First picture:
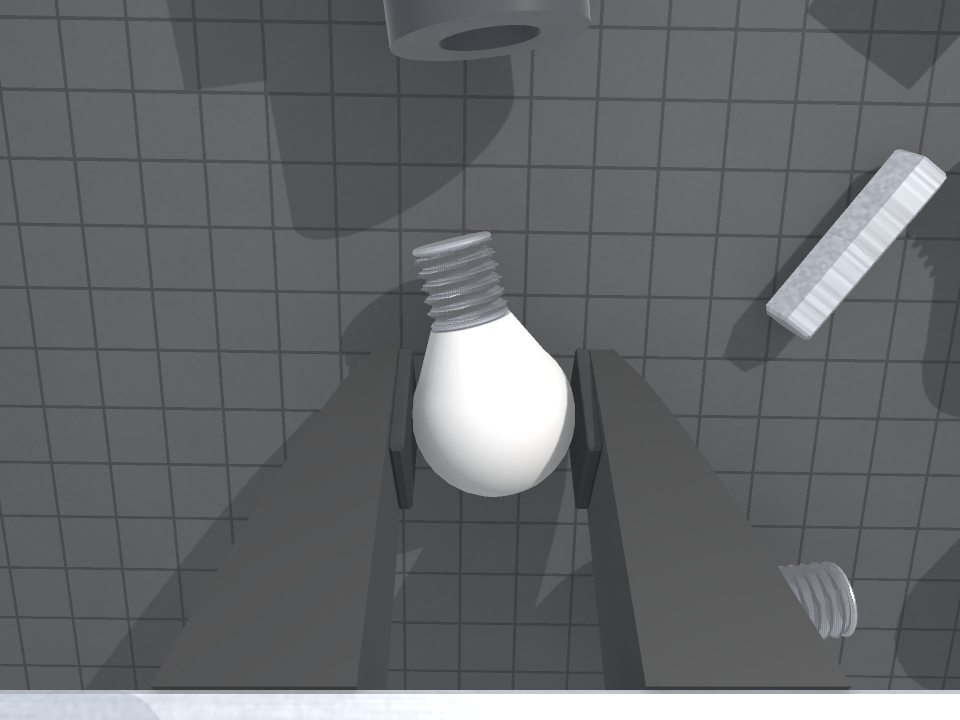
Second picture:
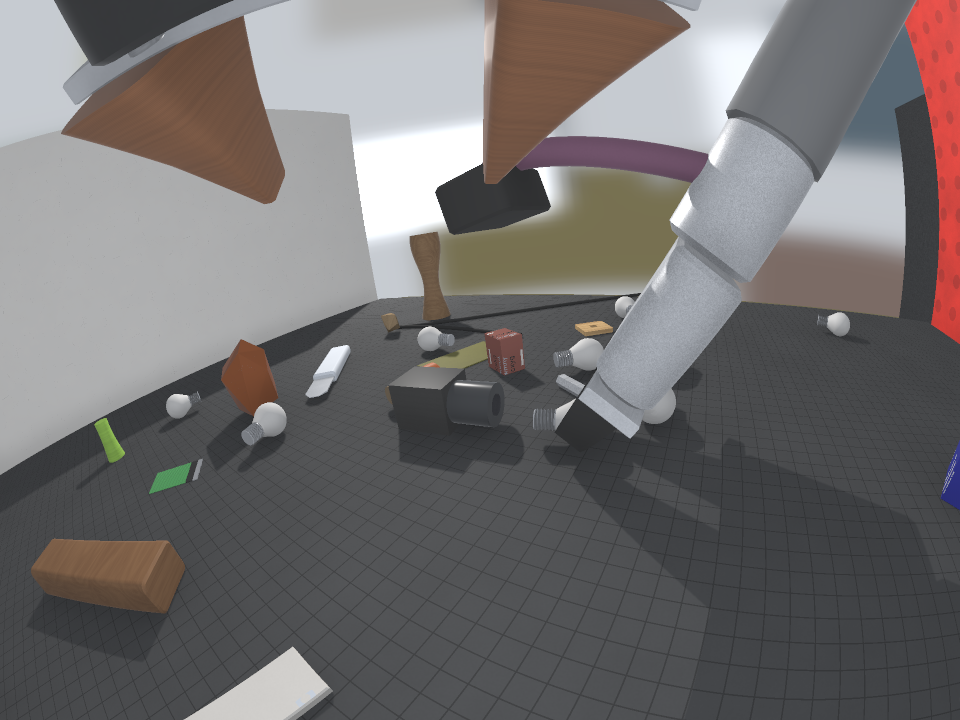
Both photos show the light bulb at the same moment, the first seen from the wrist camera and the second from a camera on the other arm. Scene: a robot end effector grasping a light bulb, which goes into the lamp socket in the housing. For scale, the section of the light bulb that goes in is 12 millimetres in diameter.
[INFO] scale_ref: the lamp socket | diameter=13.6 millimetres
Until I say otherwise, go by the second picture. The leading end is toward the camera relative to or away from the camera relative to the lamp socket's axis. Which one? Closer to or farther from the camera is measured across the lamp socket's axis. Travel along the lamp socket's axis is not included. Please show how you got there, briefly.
The second picture: leading end at (534, 419), lamp socket at (496, 404)
The first picture: leading end at (450, 240), lamp socket at (489, 38)
Let g be the gap along the axis, d the offset away from the second picture's camera, and s the offset downward in the second picture
s ≈ 6.3 mm
In the second picture it looks 21.2 mm out along the axis: 0.93 g + 0.37 d - 0.01 s = 21.2
In the first picture it looks -8.5 mm across the axis (right is positive): 0.85 d - 0.53 s = -8.5
Solving: g = 25.3 mm, d = -6.1 mm
Final answer: Toward

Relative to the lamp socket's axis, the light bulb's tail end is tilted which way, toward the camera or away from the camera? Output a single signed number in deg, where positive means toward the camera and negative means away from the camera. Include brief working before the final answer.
If it were straight, the light bulb would be seen about 74° from end-on
It's seen about 80° from end-on
Its tail end leans 80 - 74 = 6° away from the camera, so its leading end points toward the camera
Final answer: -6

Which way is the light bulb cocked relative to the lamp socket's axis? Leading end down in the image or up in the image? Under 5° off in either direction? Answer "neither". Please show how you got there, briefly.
Leading end at (534, 419)
10 mm back along its center line: (553, 419)
If it were straight, that would be at (552, 420)
The difference has a component of 1.1 px up in the image
At about 1.88 px/mm, that's 1.1 / 1.88 = 0.6 mm
Its tail end leans asin(0.6 / 10) = 3° that way, so its leading end points down in the image
Final answer: neither
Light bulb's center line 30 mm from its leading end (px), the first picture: (498, 433)
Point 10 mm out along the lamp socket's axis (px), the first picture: (498, 118)
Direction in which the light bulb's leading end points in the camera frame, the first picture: [-0.23, -0.95, -0.23]
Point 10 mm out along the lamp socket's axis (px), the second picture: (512, 406)
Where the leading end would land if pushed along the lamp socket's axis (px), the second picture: (491, 415)
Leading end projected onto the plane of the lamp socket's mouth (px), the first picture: (426, 50)
